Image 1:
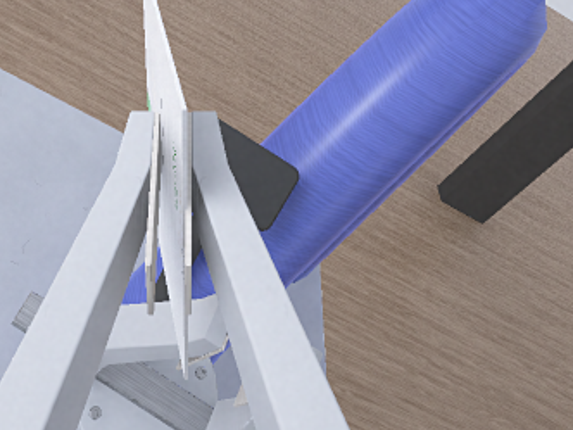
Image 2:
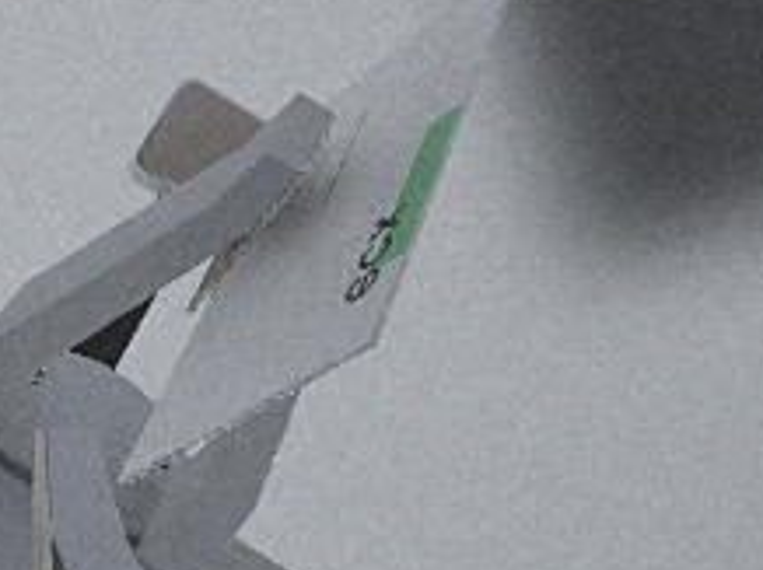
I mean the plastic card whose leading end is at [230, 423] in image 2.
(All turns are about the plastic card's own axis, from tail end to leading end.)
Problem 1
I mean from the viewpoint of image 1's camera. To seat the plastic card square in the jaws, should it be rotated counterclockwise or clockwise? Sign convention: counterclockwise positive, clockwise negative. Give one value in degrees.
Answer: -11
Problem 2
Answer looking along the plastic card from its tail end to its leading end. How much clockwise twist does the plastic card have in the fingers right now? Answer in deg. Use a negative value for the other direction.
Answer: -11
